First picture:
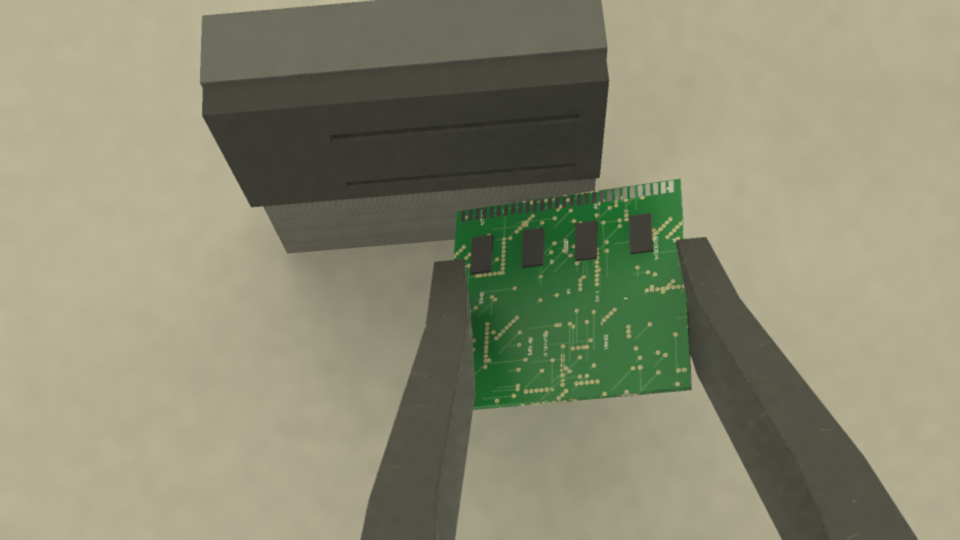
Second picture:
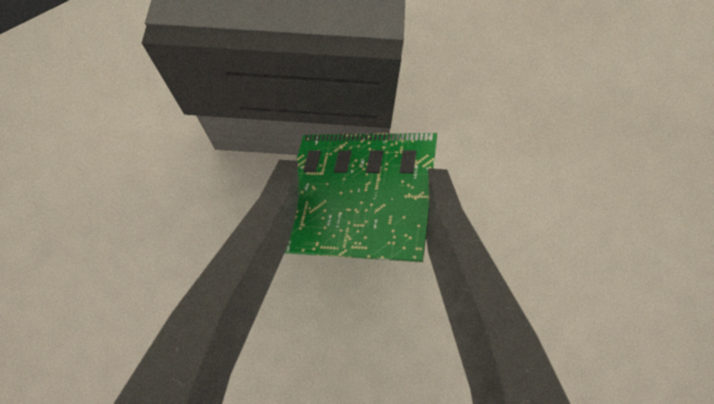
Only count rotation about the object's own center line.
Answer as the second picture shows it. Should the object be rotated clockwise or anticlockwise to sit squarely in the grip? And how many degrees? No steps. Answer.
Clockwise, 15 deg
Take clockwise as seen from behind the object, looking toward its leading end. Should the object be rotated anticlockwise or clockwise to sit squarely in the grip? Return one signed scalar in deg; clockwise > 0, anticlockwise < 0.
15
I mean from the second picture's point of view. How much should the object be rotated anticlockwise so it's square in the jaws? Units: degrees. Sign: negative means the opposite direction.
-15
